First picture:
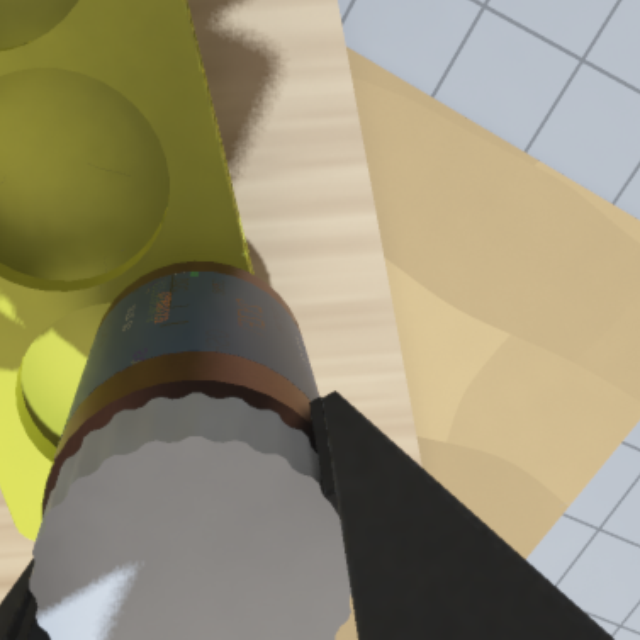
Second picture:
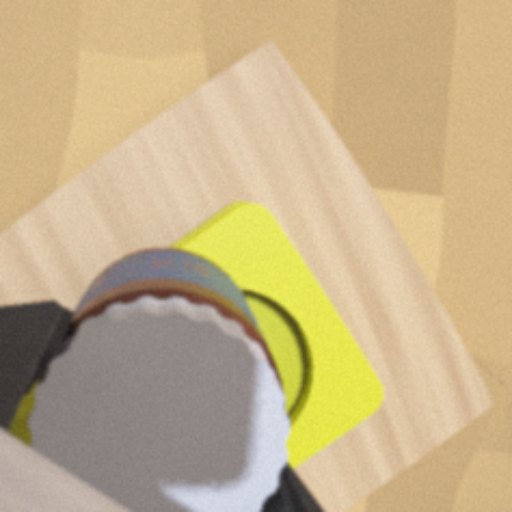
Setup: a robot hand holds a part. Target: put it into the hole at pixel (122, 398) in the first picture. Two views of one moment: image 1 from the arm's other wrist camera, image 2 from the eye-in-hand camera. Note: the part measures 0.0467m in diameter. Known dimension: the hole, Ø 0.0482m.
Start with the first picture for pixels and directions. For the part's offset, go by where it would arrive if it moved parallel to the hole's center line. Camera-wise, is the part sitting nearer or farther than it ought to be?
nearer
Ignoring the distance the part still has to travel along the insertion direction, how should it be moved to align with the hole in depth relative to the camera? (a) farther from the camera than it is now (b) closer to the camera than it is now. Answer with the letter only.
a
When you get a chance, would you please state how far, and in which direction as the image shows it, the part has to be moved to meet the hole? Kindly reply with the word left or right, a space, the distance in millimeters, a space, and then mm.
left 16 mm
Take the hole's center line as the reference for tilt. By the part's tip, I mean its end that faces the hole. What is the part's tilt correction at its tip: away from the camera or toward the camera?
The tip needs 4.1° toward the camera.
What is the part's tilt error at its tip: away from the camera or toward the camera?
The tip is off by 4.1° away from the camera.
